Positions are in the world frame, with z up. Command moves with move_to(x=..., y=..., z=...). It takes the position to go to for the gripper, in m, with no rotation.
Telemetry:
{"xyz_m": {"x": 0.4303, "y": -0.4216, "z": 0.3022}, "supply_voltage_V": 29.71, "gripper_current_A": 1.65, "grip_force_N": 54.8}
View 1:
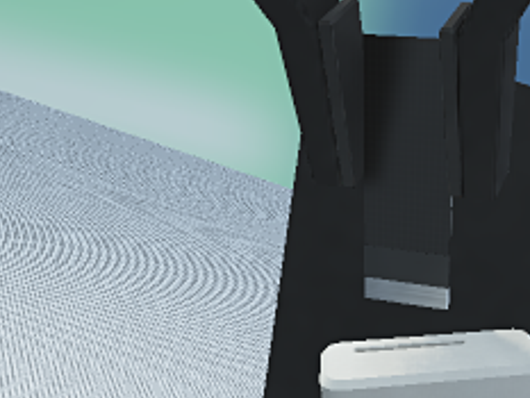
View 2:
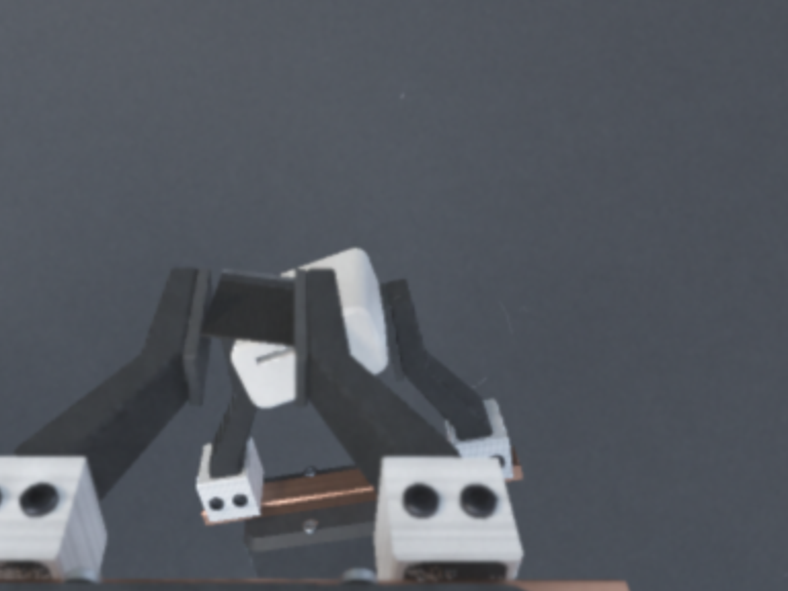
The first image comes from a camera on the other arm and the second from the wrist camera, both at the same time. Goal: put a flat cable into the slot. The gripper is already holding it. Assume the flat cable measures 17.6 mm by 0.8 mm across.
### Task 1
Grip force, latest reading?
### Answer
54.8 N
